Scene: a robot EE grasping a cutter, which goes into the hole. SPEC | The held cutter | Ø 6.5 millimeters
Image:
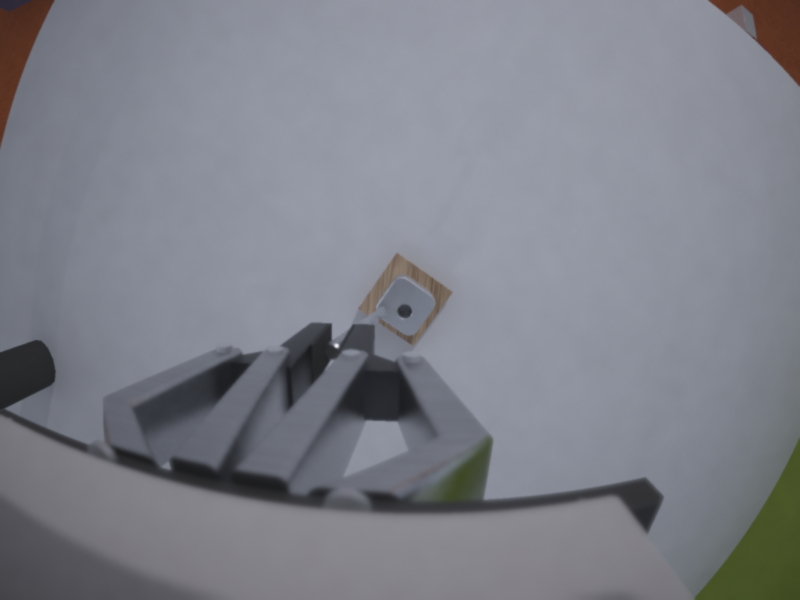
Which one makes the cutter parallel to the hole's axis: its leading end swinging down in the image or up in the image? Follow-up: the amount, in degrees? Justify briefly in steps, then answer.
Leading end at [383, 312]
50 mm back along its center line: [355, 333]
If it were straight, that would be at [376, 335]
The difference has a component of 1.2 px up in the image
At about 2.34 px/mm, that's 1.2 / 2.34 = 0.5 mm
Its back end leans asin(0.5 / 50) = 1° that way, so its leading end points down in the image
Answer: up, 1°
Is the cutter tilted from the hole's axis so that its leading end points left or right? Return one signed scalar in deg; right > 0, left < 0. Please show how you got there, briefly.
Leading end at [383, 312]
50 mm back along its center line: [355, 333]
If it were straight, that would be at [376, 335]
The difference has a component of 20.8 px left
At about 2.4 px/mm, that's 20.8 / 2.4 = 8.7 mm
Its back end leans asin(8.7 / 50) = 10° that way, so its leading end points right
Answer: 10
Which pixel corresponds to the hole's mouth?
[404, 311]
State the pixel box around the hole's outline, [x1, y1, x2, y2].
[397, 304, 412, 318]
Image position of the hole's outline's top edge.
[404, 304]
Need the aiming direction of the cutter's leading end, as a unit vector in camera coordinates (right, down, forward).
[0.18, -0.14, 0.97]
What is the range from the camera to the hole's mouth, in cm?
20.2 cm
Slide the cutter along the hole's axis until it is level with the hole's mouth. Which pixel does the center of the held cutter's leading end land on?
[383, 310]
